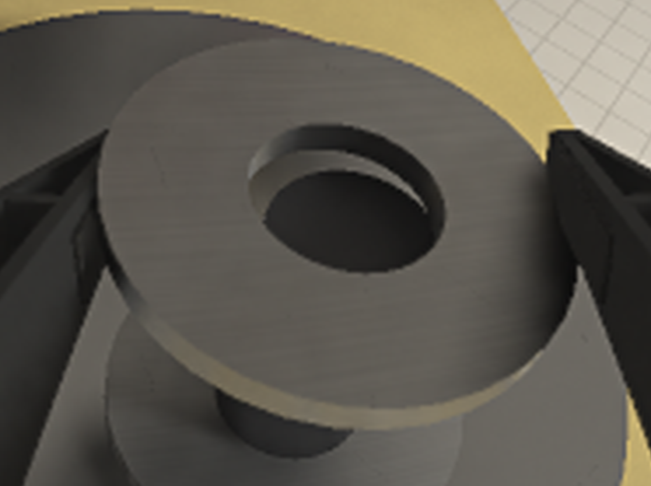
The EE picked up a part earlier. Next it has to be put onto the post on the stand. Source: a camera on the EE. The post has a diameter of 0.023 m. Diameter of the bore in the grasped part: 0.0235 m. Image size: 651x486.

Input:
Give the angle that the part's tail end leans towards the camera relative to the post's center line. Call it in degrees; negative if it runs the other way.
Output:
-4

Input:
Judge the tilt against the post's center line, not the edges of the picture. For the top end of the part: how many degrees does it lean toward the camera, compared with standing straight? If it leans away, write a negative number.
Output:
-4°

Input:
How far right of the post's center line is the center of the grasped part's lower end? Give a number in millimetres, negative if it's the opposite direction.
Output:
-2.8

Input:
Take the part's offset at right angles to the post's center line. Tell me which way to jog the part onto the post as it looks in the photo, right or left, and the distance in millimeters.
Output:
Right, 2.8 millimeters

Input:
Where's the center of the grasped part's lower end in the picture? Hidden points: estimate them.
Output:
[339, 219]

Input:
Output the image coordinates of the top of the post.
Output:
[354, 241]

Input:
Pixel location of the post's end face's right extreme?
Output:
[442, 274]

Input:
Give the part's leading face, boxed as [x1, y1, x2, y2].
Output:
[95, 64, 562, 429]

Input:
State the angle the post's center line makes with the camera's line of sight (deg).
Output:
39

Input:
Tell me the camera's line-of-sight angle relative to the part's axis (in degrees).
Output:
44

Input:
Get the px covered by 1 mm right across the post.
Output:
8.2

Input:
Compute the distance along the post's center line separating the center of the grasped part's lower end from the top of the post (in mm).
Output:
3.9

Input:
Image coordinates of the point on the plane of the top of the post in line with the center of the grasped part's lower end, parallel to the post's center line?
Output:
[331, 238]
